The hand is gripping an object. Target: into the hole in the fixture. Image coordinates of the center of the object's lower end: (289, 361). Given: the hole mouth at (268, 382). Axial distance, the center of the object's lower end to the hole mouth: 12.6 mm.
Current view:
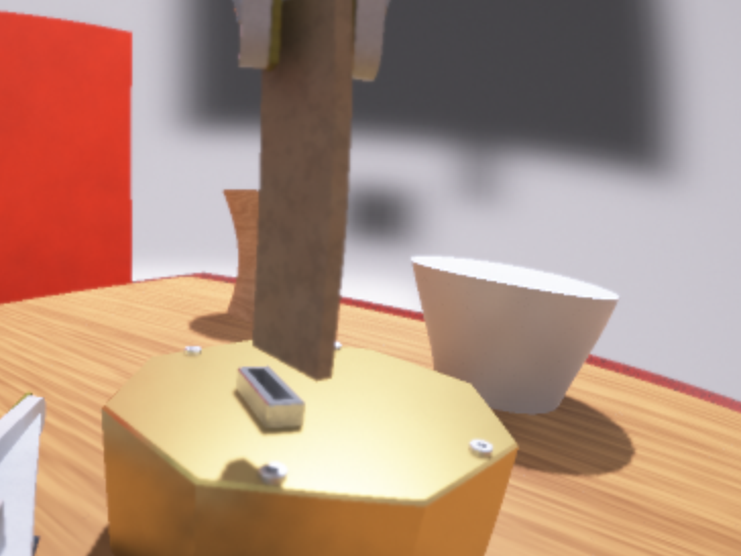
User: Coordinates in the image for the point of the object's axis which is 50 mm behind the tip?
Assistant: (303, 86)
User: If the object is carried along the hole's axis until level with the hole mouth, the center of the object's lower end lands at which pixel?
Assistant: (284, 423)
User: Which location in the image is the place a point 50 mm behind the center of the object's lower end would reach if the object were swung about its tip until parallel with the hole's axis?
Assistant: (299, 88)
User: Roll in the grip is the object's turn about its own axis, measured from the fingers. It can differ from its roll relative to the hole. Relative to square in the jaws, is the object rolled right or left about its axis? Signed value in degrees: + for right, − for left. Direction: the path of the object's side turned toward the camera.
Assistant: 30
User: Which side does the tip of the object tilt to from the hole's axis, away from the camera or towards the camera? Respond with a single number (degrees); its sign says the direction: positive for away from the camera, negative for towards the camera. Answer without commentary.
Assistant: 2
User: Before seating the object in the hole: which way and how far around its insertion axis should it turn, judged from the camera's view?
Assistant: clockwise 16°
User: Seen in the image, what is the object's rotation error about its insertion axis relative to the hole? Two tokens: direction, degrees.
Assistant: anticlockwise 16
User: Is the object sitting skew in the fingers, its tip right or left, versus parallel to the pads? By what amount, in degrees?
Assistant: Right, 2°
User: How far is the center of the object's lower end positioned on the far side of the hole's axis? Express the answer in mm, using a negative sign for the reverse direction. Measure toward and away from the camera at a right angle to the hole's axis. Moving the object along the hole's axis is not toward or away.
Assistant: -23.1
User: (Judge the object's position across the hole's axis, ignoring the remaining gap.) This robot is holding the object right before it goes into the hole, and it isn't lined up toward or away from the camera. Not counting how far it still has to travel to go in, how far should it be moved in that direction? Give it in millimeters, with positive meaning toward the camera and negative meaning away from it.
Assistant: -23.1 mm
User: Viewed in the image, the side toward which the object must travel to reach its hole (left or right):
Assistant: Left
